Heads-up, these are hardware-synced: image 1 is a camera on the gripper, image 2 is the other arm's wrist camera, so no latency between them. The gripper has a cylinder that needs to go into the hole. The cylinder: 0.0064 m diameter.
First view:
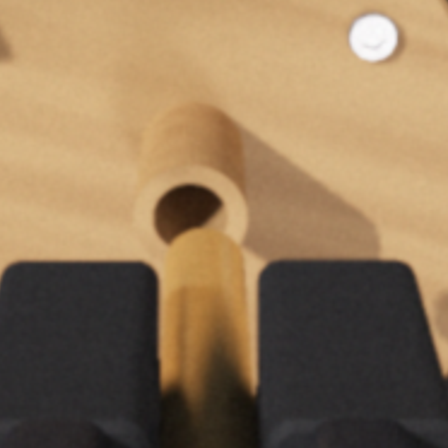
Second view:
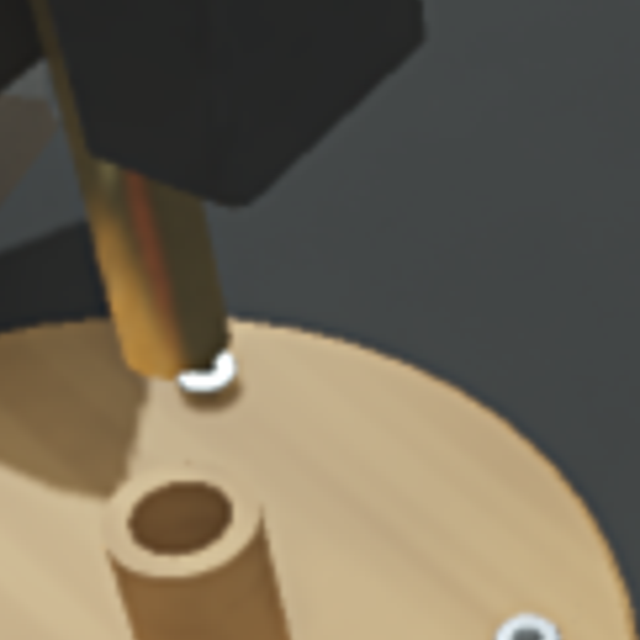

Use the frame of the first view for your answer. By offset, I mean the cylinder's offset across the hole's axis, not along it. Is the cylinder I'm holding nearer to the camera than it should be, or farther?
It's nearer than it should be.

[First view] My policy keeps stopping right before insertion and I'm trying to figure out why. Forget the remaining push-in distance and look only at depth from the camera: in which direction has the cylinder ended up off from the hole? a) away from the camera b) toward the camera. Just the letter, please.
b

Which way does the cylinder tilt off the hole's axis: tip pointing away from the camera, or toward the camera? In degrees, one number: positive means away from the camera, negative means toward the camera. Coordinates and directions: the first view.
0

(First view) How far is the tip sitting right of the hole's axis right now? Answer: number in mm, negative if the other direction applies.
+1.2

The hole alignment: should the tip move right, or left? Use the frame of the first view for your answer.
Left

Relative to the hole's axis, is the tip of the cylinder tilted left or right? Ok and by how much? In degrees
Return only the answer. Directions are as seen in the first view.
1° left

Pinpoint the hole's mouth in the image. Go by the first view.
(190, 218)

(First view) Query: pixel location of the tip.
(204, 265)

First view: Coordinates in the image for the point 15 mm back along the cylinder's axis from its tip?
(206, 360)

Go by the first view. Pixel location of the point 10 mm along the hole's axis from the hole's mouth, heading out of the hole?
(189, 269)

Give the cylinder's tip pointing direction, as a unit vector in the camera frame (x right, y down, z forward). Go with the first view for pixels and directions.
[-0.02, -0.29, 0.96]

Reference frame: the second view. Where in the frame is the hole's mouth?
(180, 517)

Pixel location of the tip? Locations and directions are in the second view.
(177, 342)

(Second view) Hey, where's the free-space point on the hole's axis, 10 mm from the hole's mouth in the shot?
(149, 403)

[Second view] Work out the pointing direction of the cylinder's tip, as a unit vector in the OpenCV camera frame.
[0.01, 0.63, 0.78]

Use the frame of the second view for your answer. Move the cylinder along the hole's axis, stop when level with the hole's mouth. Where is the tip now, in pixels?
(217, 502)

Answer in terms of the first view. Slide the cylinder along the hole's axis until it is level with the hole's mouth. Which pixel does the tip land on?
(204, 195)
